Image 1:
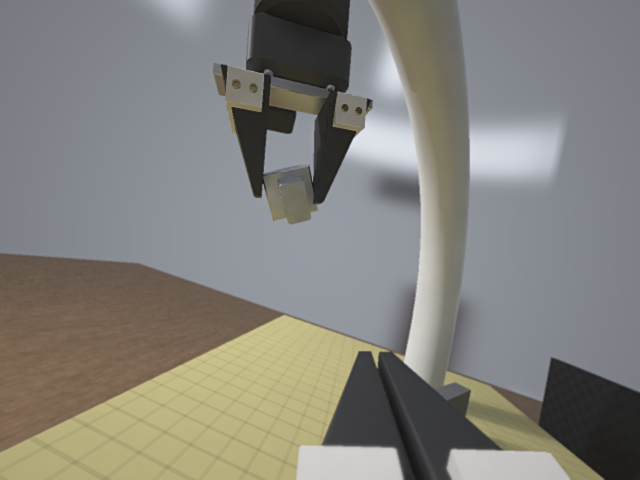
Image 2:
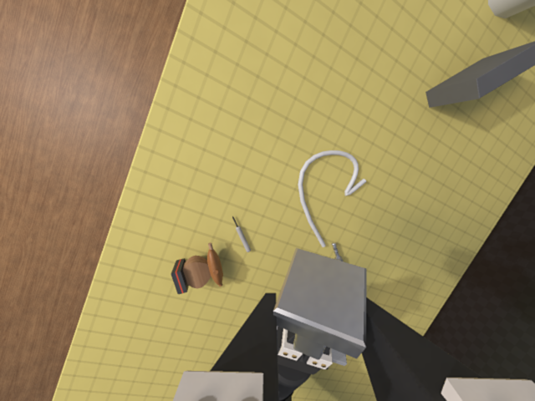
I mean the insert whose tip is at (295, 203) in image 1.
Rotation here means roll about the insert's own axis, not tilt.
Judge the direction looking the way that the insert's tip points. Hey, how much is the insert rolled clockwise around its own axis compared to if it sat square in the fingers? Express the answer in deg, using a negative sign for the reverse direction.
20
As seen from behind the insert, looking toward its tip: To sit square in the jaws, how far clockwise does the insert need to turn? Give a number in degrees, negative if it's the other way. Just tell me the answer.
-20
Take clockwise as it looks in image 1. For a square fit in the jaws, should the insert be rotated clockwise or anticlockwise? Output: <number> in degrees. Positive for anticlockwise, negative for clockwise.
-20
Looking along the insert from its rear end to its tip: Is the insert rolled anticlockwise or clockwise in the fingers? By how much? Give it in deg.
clockwise, 20°
